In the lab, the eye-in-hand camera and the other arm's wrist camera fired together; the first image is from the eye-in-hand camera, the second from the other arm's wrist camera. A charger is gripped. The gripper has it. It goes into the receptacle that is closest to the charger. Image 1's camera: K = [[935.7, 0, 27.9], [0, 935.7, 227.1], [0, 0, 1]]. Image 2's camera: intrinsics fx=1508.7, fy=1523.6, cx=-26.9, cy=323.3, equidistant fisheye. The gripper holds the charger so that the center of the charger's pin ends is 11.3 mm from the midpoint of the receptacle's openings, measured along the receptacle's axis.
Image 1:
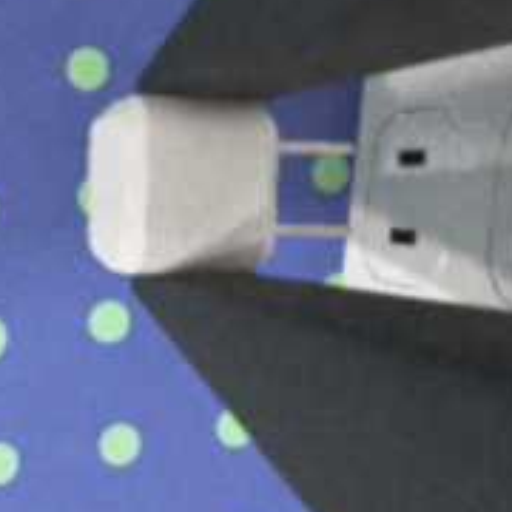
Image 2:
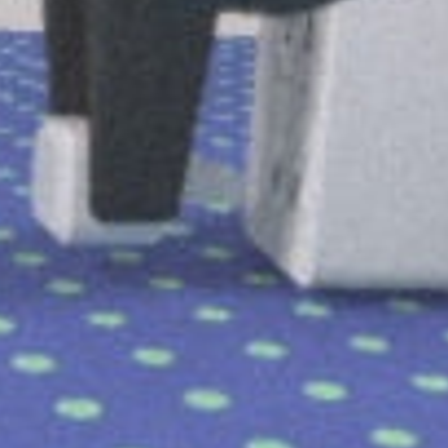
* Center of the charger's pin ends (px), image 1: [343, 190]
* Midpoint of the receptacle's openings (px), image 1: [407, 197]
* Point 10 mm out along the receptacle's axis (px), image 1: [350, 191]
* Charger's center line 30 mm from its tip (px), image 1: [163, 186]
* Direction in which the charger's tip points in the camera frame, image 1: [0.98, 0.01, 0.20]
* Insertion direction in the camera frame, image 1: [0.98, 0.09, 0.20]
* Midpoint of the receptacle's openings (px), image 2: [285, 185]
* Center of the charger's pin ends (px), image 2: [232, 183]
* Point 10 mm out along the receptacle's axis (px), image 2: [238, 183]
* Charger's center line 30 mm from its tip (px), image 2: [89, 180]
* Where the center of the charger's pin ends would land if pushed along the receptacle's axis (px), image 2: [285, 185]
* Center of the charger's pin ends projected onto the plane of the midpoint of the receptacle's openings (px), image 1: [407, 197]
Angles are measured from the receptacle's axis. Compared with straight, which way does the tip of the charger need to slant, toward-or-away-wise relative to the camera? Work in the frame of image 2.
Toward the camera
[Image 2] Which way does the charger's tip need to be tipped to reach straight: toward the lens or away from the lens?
Toward the lens, by 4°.
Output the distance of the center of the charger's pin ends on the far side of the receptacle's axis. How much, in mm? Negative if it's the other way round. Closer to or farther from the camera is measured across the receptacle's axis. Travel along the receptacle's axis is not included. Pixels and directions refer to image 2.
0
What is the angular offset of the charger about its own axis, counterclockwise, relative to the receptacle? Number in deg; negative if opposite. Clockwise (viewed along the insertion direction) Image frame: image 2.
2
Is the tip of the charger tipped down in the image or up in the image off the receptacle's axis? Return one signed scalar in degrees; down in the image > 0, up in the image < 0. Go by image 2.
-1
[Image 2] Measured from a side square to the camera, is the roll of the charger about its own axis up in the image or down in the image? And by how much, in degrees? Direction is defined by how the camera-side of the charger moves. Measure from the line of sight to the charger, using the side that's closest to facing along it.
Unclear from this view: somewhere between 1° down and 31° down. A closer look or another angle would help.
